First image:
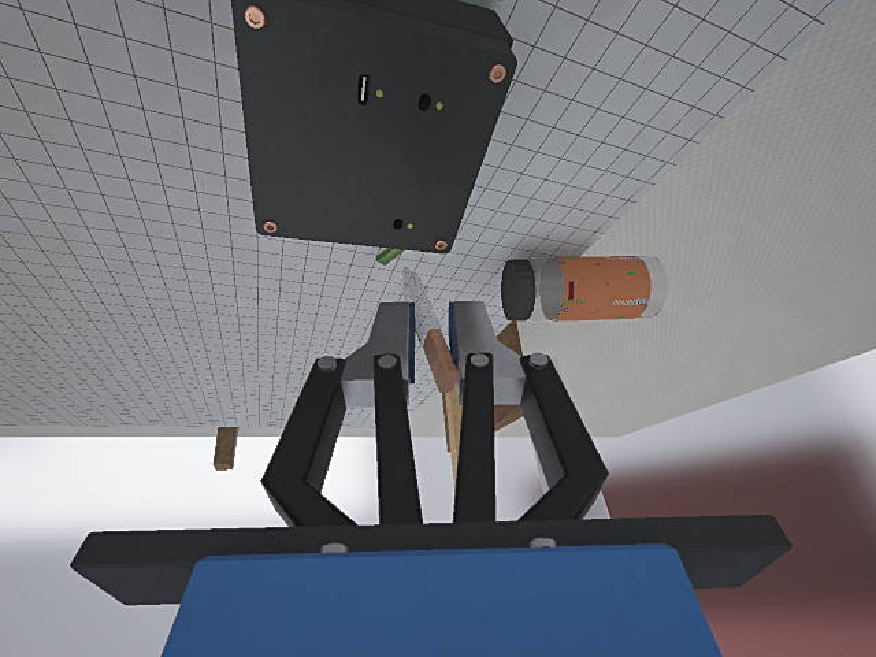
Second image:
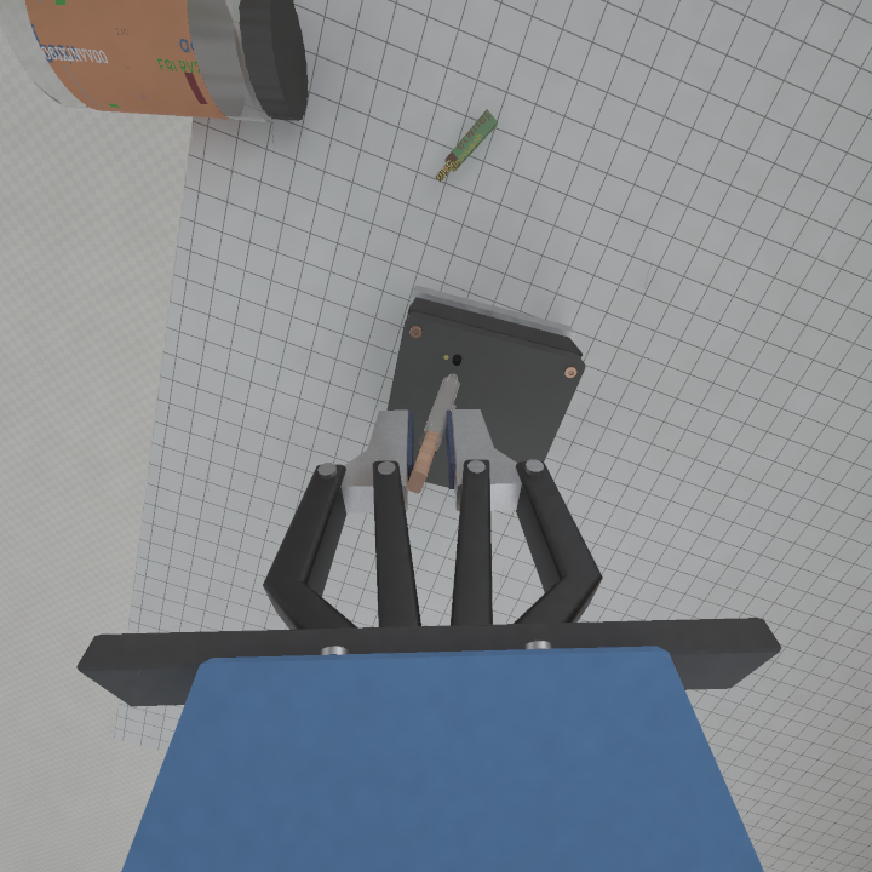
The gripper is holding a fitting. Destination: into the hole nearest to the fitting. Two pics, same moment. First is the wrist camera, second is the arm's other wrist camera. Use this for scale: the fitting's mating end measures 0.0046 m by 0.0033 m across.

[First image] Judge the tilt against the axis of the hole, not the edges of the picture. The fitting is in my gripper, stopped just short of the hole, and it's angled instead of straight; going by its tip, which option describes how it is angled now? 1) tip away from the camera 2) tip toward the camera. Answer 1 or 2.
1

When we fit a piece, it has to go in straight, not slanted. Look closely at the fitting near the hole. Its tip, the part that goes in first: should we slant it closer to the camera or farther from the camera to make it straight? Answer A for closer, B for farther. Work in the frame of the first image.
A

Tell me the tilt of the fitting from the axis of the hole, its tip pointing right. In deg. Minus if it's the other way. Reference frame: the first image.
-8

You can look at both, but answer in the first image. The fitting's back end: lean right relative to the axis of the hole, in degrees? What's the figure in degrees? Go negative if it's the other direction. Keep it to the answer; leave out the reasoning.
8

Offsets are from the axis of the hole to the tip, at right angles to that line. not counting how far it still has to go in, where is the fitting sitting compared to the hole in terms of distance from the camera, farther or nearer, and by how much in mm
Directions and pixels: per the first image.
farther, 1.3 mm

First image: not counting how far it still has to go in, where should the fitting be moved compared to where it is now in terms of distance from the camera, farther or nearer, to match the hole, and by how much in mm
nearer, 1.3 mm

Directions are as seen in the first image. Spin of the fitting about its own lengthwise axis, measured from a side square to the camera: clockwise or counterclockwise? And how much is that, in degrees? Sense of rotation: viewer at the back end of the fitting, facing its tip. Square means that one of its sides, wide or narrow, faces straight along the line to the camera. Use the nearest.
Can't tell exactly from this view: probably between 48° clockwise and 13° clockwise. I'd look again from closer, or from another side.

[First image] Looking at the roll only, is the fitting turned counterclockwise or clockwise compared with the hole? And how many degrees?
Can't tell exactly from this view: somewhere between 29° clockwise and 1° clockwise. I'd look again from closer, or from another side.

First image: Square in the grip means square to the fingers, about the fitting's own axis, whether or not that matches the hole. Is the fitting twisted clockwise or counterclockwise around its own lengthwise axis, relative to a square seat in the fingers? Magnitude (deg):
Can't tell exactly from this view: somewhere between 21° clockwise and 7° counterclockwise. A closer look or another angle would help.
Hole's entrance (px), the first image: (398, 224)
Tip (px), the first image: (405, 271)
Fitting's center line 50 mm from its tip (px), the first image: (443, 369)
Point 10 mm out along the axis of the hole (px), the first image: (400, 241)
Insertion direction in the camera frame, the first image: [-0.13, -0.79, 0.60]
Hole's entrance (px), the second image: (457, 359)
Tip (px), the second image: (453, 377)
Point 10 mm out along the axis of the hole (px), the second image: (456, 367)
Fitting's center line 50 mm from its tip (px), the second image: (420, 470)
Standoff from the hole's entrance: 25.1 mm
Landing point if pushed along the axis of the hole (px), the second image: (455, 357)
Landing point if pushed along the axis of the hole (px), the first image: (400, 226)

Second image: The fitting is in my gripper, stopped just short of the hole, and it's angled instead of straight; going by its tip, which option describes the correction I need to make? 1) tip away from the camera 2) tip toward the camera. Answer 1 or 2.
1
